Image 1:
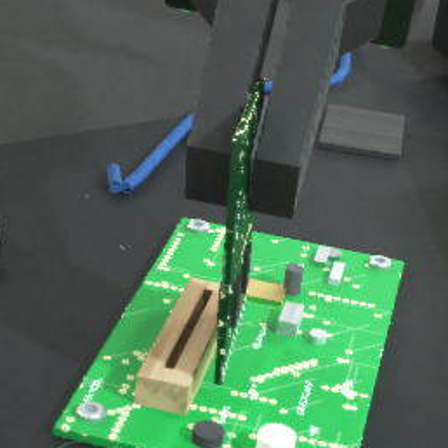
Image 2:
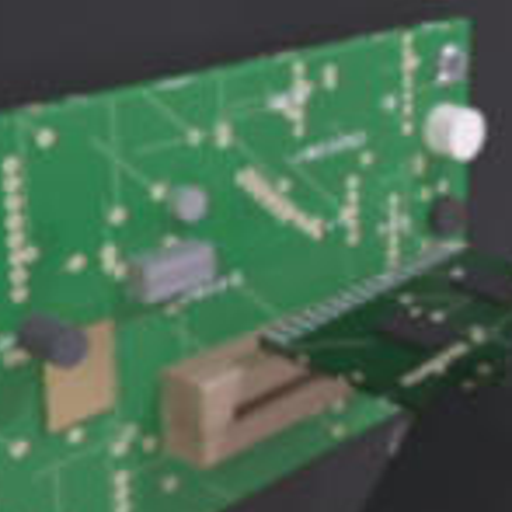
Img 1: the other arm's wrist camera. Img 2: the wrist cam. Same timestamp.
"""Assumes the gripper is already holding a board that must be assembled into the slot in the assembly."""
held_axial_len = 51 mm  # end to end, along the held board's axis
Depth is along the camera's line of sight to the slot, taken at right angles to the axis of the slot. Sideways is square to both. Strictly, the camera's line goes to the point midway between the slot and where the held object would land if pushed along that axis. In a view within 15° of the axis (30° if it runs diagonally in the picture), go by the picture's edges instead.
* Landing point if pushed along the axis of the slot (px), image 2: (356, 288)
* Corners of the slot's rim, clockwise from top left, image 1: (204, 288), (213, 290), (173, 369), (163, 367)
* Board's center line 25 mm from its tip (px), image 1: (239, 231)
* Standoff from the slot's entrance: 0.3 mm
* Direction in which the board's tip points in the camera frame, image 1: [-0.06, 0.89, 0.46]
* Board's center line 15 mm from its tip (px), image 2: (448, 323)
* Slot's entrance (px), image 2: (338, 363)
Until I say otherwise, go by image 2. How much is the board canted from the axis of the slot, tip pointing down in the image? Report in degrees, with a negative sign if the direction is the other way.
-2
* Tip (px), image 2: (357, 288)
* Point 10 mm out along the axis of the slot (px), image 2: (398, 385)
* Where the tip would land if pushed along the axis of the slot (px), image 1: (230, 343)
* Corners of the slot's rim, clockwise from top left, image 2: (233, 407), (426, 313), (426, 327), (233, 423)
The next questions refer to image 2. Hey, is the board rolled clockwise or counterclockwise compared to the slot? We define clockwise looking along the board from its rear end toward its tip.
Counterclockwise
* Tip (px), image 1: (230, 342)
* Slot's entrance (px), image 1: (189, 327)
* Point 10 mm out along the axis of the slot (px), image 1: (194, 284)
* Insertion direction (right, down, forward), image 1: [-0.10, 0.88, 0.47]
